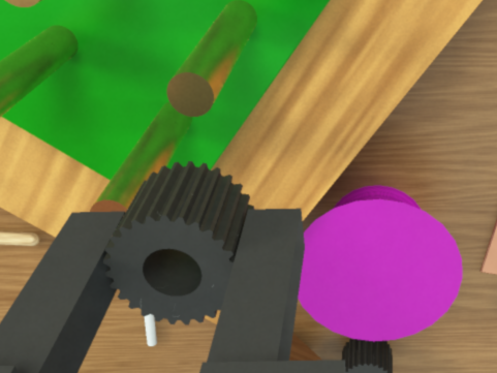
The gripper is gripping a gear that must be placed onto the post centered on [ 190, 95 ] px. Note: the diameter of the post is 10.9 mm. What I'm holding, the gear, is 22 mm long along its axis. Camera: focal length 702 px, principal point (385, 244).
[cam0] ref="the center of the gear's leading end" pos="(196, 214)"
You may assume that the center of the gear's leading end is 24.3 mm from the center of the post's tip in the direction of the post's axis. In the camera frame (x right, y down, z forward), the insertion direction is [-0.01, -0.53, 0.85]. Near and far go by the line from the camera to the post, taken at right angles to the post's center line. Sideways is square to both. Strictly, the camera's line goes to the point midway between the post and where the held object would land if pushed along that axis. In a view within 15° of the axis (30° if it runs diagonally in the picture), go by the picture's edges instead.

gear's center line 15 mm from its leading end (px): (180, 252)

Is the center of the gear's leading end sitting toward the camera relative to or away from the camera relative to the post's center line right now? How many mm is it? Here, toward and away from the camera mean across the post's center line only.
13.3 mm away

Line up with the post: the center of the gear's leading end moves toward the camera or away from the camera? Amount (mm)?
13.3 mm toward
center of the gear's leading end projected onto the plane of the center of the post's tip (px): (217, 165)

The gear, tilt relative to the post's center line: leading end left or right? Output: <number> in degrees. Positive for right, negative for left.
-0.9

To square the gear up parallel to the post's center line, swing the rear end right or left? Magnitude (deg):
0.9 degrees left
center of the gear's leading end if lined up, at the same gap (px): (163, 137)
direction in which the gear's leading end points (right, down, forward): [-0.02, -0.54, 0.84]
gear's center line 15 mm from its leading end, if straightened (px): (179, 251)
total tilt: 0.9 degrees
